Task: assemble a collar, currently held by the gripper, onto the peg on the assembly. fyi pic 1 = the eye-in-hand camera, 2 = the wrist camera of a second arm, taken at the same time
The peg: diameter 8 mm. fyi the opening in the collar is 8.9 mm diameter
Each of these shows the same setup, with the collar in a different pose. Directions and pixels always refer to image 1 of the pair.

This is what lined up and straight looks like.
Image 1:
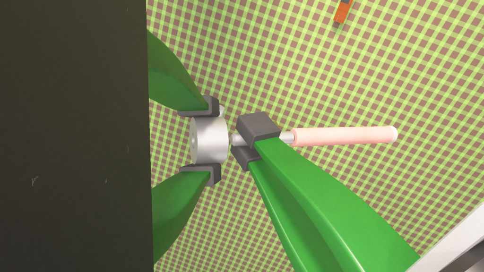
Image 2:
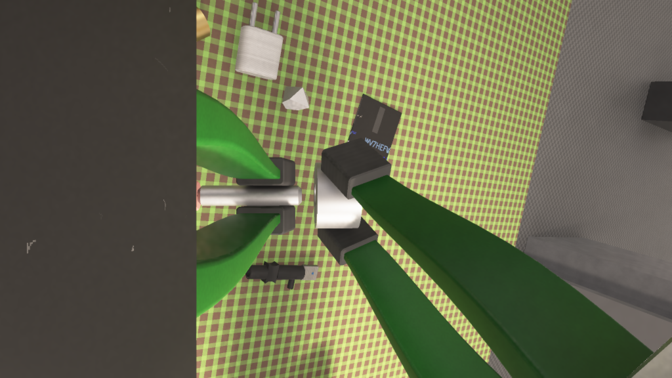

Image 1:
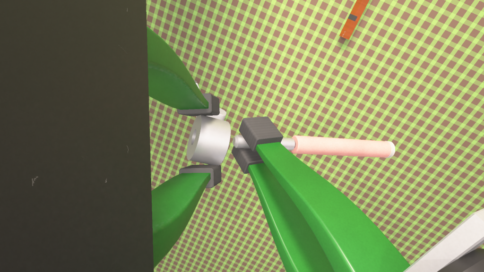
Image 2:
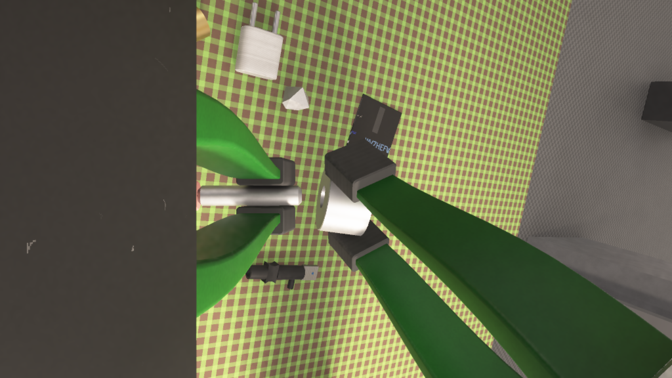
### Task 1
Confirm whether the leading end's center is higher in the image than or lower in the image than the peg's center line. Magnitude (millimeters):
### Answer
Lower, 1.9 mm
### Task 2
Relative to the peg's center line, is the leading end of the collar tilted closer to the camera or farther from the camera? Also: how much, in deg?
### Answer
Farther, 1.4 degrees
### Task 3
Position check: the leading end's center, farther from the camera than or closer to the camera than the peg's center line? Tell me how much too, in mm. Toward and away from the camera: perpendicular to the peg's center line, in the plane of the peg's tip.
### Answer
Closer, 2.9 mm
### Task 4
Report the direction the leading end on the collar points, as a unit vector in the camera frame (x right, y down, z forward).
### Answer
[0.91, 0.23, 0.35]

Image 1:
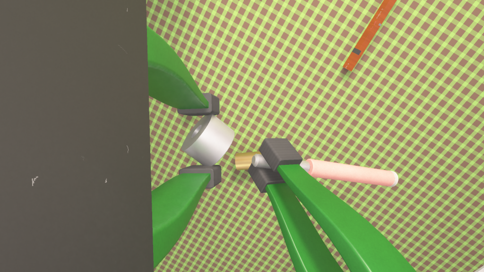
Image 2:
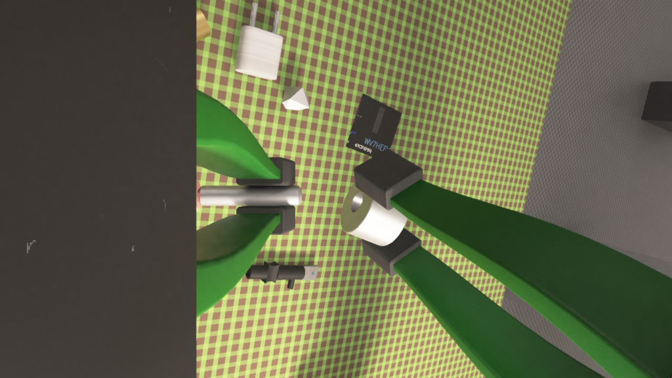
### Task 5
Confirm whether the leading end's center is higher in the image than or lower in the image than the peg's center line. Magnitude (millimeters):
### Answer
Higher, 3.7 mm
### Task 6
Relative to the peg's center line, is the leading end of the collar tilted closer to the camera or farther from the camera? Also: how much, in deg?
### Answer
Farther, 1.2 degrees
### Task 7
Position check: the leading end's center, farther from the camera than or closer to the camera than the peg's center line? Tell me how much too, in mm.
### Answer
Farther, 0.2 mm
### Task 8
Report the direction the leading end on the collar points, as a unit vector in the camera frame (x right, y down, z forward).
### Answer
[0.73, 0.59, 0.34]

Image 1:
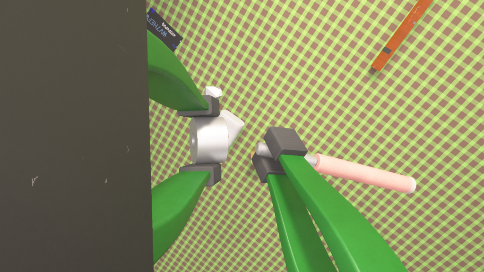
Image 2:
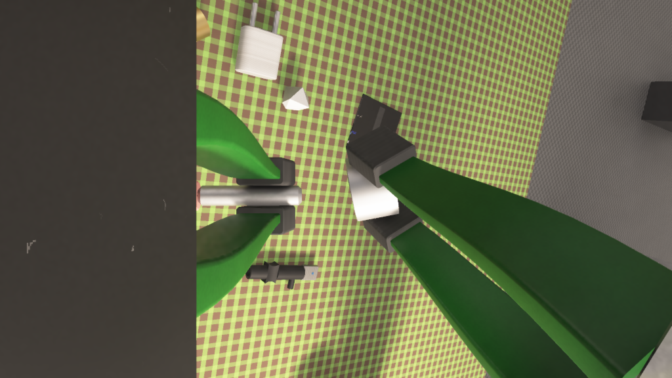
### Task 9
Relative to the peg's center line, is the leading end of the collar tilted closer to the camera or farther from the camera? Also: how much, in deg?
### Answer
Farther, 1.4 degrees
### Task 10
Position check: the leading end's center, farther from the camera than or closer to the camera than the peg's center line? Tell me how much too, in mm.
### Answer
Farther, 3.4 mm
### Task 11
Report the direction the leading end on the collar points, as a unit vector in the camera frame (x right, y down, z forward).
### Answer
[0.95, -0.03, 0.32]

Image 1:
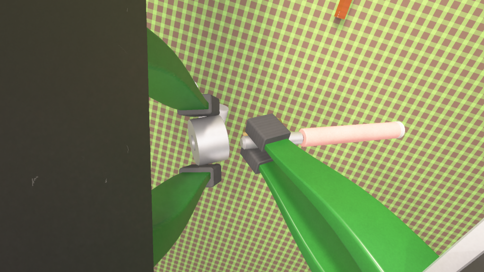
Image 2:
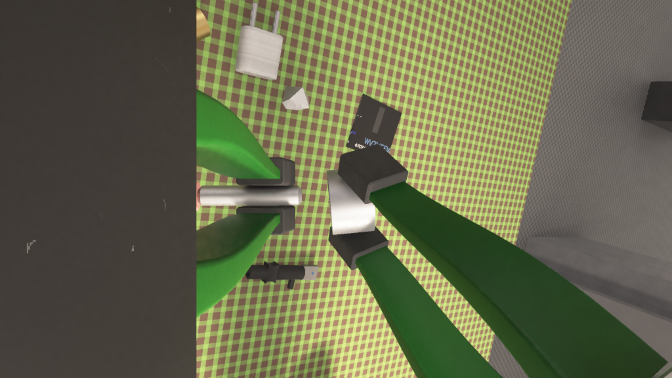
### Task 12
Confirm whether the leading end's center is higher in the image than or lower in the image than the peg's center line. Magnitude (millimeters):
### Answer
Higher, 4.2 mm
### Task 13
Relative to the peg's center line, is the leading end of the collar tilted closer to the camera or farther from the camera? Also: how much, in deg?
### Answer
Closer, 0.5 degrees
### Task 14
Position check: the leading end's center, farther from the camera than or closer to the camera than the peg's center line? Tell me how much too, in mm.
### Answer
Farther, 0.2 mm
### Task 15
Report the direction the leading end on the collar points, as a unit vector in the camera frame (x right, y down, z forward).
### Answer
[0.93, -0.19, 0.31]
